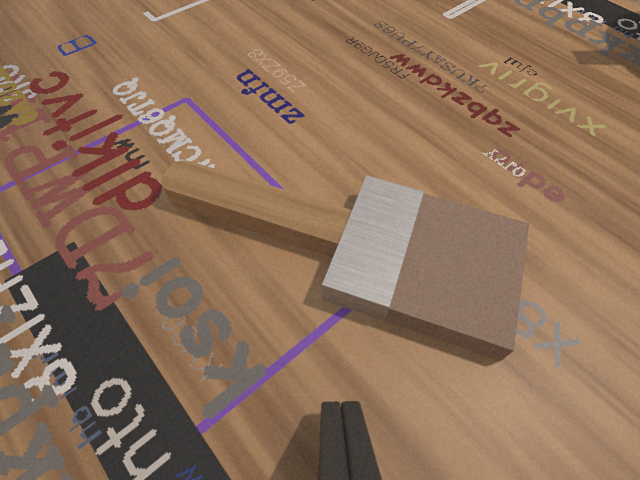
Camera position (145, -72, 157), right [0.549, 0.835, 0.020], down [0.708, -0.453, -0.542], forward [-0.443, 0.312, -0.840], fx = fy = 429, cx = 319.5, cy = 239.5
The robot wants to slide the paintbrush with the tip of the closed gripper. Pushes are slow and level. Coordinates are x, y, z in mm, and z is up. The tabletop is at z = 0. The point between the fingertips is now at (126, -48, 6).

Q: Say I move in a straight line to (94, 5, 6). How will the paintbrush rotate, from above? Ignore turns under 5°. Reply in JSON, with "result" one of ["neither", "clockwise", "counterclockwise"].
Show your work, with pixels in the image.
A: The push goes from (340, 413) to (403, 266).
In the image, it goes mostly up.
The center of mass is at (367, 241).
The push's line passes right of the center of mass.
Pushing up, right of the center of mass, turns it counterclockwise.
Answer: {"result": "counterclockwise"}

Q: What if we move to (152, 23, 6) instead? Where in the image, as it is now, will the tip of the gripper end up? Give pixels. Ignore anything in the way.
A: (544, 361)

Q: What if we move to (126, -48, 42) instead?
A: (348, 385)

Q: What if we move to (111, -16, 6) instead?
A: (388, 327)

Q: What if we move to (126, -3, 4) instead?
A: (441, 342)
